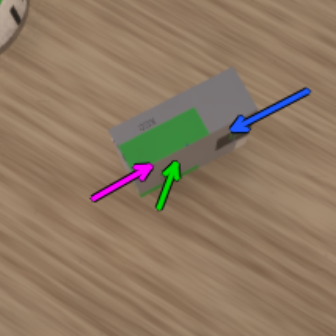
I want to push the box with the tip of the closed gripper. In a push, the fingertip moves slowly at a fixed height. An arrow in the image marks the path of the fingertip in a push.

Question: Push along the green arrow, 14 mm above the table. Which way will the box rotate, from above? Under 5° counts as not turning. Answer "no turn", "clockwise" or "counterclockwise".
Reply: clockwise
